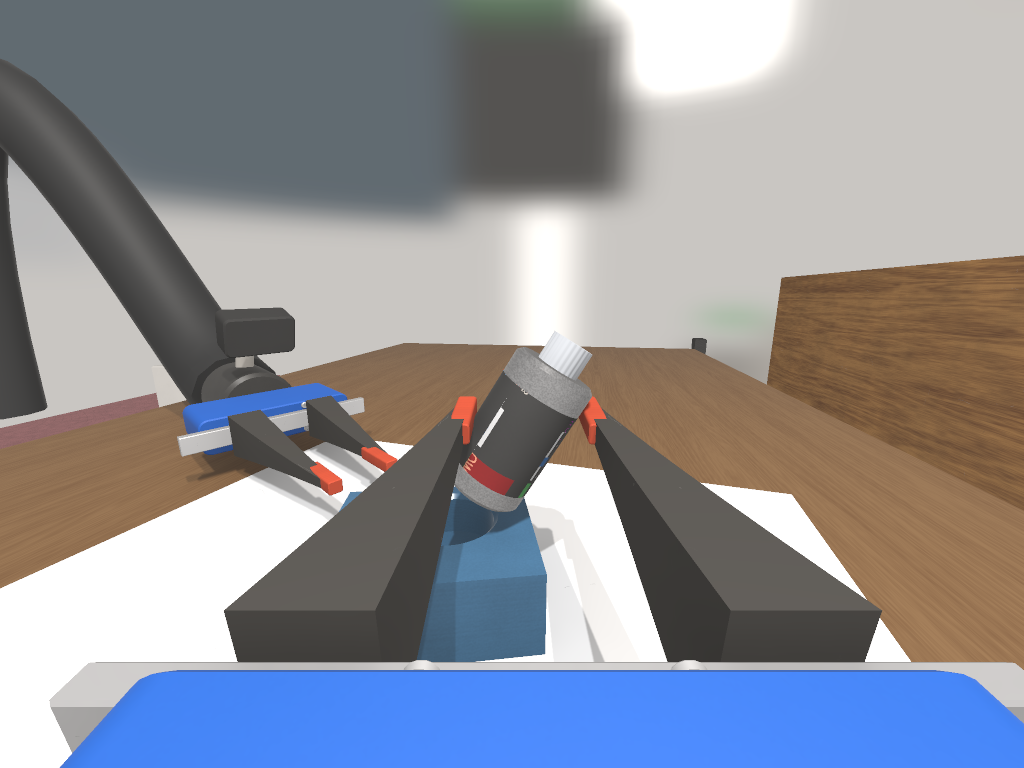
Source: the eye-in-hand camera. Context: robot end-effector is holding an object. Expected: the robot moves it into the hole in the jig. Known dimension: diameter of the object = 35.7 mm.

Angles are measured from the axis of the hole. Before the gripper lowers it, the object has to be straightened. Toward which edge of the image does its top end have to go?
Left

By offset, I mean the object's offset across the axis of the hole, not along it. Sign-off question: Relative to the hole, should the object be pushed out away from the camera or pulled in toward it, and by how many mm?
Out away from the camera, 4.9 mm

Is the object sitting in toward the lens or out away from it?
in

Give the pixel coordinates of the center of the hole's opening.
[450, 516]

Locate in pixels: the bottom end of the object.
[480, 485]

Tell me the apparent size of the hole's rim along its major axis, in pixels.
89

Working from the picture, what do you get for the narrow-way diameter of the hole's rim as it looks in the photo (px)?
46

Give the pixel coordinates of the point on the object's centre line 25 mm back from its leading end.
[511, 438]

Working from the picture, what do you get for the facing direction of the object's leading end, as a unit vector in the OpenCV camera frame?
[-0.53, 0.83, 0.17]

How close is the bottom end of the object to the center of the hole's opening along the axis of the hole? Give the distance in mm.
16.2 mm

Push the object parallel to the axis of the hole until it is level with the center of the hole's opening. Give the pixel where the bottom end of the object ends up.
[481, 520]
